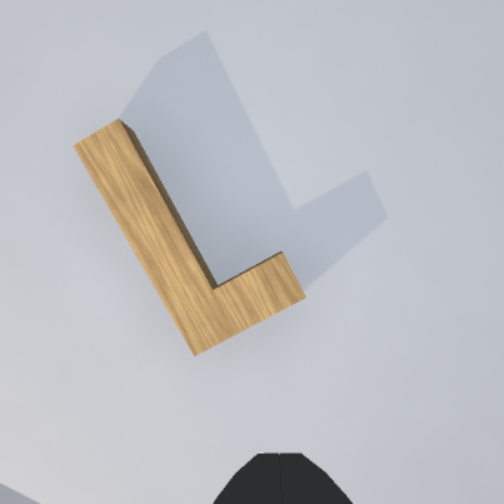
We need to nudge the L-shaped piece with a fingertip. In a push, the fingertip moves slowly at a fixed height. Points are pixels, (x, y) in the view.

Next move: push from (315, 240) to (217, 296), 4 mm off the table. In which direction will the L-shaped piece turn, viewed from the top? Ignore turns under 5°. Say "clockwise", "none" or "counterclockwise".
clockwise
